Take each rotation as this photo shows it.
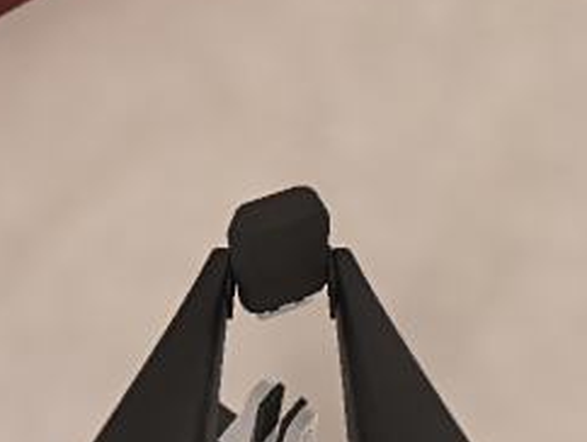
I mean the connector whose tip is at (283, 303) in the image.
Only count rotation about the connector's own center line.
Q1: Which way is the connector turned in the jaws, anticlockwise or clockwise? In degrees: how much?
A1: anticlockwise, 21.6°

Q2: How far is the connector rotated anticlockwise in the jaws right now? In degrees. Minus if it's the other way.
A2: 21.6

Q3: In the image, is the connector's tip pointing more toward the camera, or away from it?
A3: away
